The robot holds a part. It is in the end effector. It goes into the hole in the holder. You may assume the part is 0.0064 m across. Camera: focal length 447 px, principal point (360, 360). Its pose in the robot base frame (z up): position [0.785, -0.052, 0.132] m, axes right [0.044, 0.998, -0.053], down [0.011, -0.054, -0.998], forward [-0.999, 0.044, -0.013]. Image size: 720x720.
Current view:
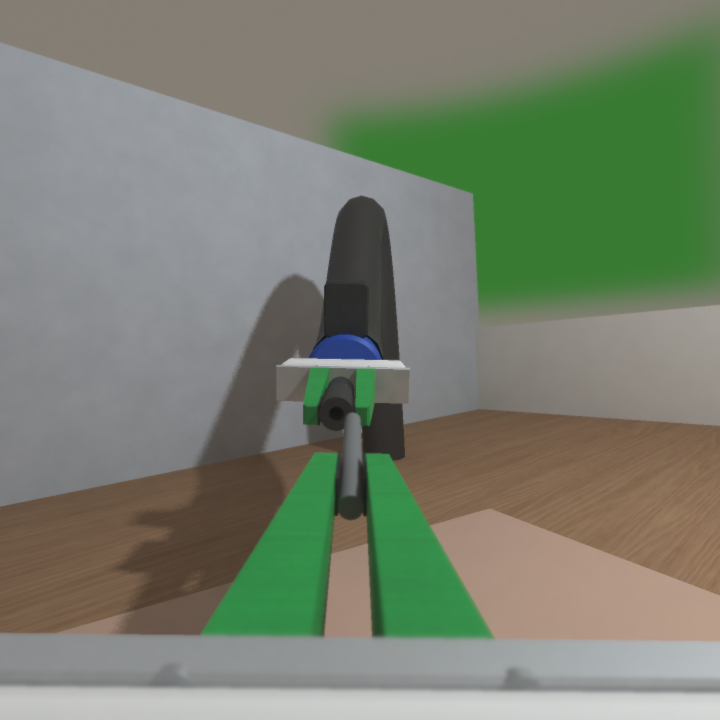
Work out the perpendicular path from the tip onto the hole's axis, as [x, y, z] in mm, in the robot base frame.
[-0.4, -7.4, -1.2]

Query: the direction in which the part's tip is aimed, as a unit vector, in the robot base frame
[-0.99, 0.04, 0.14]

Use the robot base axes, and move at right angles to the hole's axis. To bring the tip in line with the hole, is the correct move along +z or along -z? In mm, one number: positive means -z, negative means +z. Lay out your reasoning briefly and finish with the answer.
Move right ≈ -7.4 mm, along [0.03, 1.00, -0.05]
Move toward the bottom of the picture ≈ 1.6 mm, along [-0.10, -0.05, -0.99]
z: -7.4 × -0.05 + 1.6 × -0.99 = -1.2 mm
Answer: +1.2

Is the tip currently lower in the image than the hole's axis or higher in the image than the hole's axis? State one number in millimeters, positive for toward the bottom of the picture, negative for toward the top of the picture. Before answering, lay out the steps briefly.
Tip at (352, 420), hole at (336, 414)
Gap along the axis ≈ 17.8 mm
Pushed straight in, it lands at (352, 410)
Its miss has a component of 3.6 px toward the top of the picture
Scale that way ≈ 2.21 px/mm
Offset = 3.6 / 2.21 = 1.6 mm
Answer: -1.6

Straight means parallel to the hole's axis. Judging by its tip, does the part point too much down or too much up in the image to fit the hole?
up

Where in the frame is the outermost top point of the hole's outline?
(336, 406)

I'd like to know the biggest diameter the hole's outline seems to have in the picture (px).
15

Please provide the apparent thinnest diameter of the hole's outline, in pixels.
15

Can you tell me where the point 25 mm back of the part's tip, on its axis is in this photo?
(352, 440)

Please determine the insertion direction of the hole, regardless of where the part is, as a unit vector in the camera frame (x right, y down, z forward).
[-0.01, -0.11, 0.99]

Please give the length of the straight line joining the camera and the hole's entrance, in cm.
20.0 cm

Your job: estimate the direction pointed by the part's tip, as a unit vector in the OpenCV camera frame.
[-0.01, -0.15, 0.99]

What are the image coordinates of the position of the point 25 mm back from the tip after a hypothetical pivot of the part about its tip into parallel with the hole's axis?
(352, 437)
